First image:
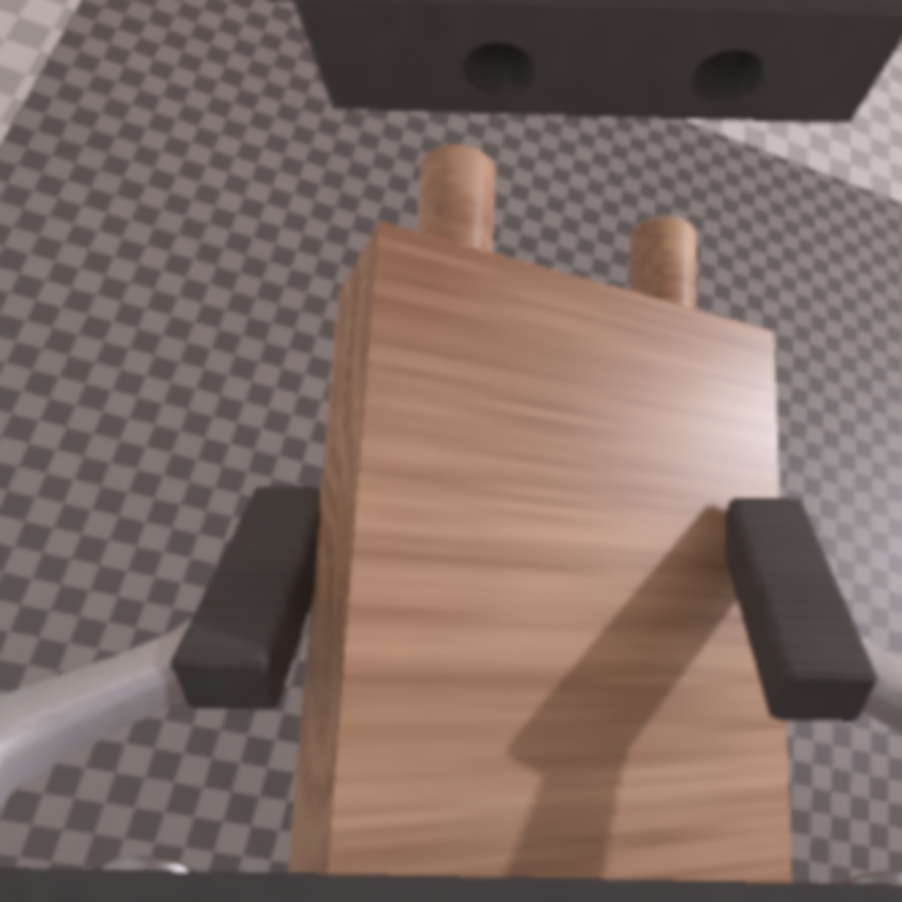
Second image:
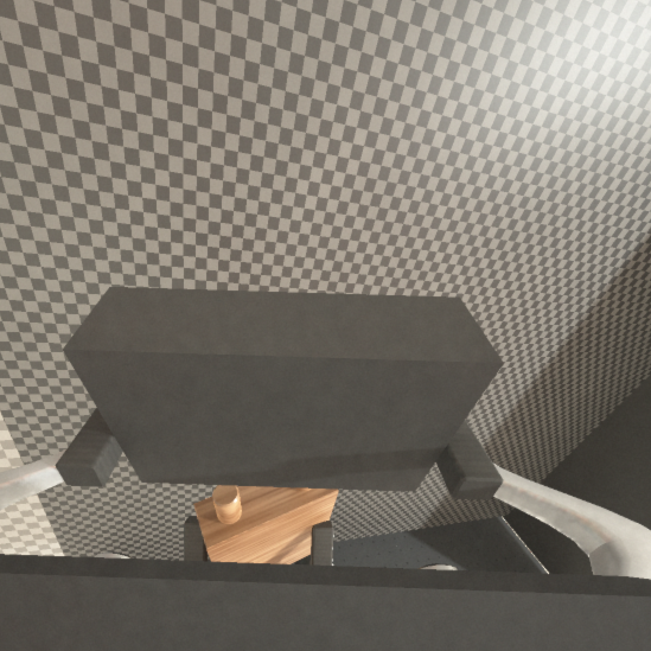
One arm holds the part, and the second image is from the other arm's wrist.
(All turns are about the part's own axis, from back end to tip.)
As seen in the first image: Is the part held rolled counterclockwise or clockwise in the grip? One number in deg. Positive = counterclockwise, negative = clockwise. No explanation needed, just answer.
-26
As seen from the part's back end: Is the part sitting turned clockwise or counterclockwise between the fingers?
Clockwise
